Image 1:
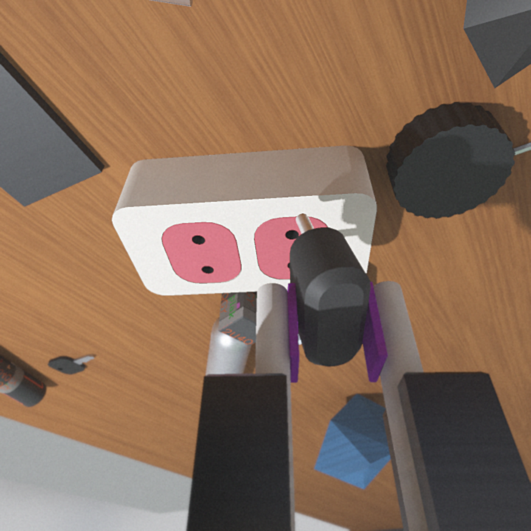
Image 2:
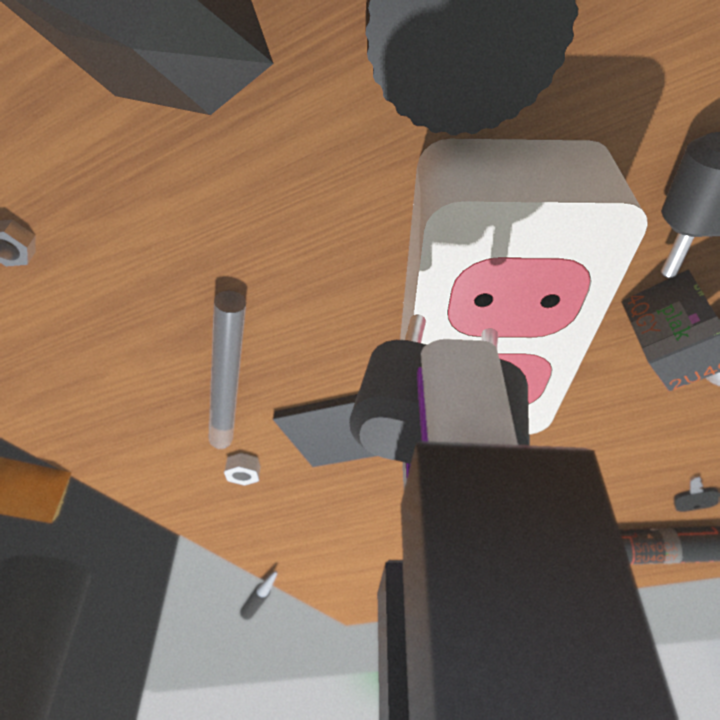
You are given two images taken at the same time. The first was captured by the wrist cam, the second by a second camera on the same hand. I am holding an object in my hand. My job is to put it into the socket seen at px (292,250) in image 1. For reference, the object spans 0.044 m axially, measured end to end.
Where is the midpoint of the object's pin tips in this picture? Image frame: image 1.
(301, 241)
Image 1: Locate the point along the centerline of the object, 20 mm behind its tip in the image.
(316, 274)
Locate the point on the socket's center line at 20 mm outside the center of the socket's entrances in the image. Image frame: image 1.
(294, 288)
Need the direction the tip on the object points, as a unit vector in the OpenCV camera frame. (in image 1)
[-0.16, -0.58, 0.80]
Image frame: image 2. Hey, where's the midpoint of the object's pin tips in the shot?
(453, 326)
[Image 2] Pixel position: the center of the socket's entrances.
(516, 300)
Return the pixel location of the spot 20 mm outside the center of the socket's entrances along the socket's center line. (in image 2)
(530, 353)
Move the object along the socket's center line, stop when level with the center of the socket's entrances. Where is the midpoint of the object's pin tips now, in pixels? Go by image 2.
(448, 291)
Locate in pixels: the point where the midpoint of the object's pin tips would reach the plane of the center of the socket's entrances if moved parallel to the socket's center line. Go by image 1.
(299, 214)
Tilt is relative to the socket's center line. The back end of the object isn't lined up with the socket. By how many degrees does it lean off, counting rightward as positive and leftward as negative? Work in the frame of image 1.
+10.7°
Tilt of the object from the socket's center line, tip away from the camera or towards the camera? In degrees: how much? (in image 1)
12.3° away
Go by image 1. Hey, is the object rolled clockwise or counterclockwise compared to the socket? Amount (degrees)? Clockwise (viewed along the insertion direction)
2.9° clockwise
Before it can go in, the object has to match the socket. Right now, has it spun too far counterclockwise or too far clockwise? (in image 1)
clockwise
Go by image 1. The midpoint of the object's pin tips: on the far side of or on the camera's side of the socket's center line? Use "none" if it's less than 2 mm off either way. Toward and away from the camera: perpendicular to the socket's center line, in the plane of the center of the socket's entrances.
Camera's side
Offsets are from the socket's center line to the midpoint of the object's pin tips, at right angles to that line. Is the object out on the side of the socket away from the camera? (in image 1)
No
